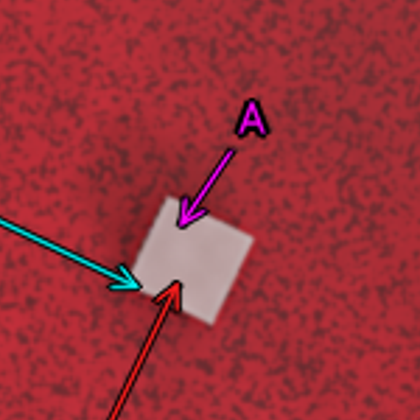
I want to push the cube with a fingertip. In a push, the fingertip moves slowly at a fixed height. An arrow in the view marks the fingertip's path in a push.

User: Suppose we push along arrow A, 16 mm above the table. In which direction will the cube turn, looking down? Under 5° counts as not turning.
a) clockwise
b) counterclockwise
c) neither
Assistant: b
